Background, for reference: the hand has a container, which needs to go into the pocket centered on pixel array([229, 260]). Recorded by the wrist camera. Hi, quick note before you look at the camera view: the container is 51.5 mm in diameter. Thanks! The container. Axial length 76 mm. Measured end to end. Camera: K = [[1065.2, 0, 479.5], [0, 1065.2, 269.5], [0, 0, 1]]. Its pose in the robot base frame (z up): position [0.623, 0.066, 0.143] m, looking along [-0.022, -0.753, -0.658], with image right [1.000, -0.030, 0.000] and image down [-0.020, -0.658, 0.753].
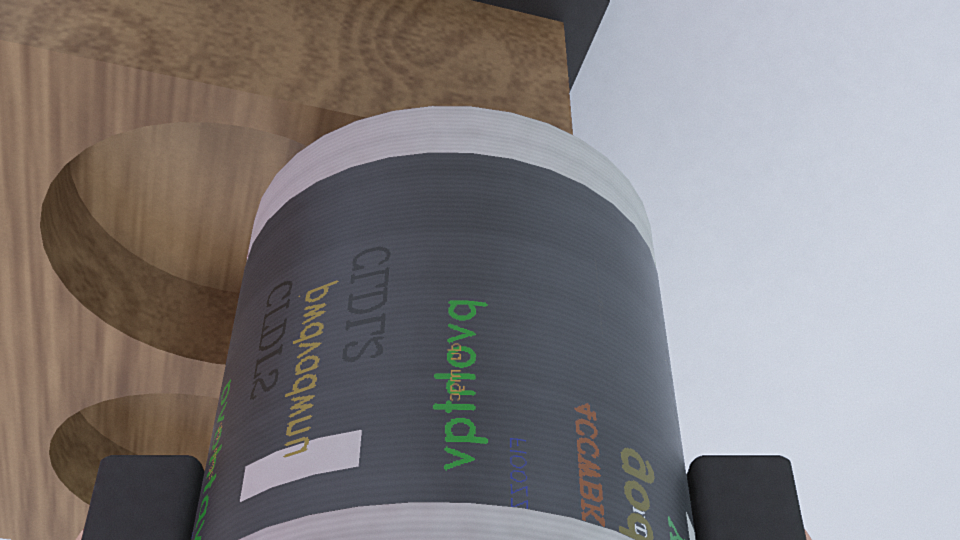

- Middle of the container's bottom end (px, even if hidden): [453, 247]
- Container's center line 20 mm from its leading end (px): [450, 371]
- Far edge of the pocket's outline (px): [228, 365]
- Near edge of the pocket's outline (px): [231, 124]
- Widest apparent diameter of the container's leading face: 363 px
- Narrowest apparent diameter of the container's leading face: 245 px
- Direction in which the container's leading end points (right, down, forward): [0.00, -0.75, 0.66]
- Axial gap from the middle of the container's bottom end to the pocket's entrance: 10.9 mm
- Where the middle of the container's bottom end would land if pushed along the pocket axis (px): [454, 189]

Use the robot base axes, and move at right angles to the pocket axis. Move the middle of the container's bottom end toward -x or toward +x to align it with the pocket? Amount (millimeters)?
34.1 mm -x

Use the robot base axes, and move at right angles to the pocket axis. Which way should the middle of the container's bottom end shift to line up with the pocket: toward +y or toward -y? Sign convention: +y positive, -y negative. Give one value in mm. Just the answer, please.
-13.8

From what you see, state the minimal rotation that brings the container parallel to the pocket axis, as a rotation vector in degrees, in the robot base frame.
[0, 0, 0]

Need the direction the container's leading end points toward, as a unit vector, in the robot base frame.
[0.00, 0.00, -1.00]

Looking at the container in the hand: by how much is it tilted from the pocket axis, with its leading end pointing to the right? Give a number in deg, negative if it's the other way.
0

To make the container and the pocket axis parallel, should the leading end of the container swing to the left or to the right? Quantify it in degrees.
0°

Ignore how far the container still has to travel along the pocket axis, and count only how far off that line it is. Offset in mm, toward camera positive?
20.6 mm
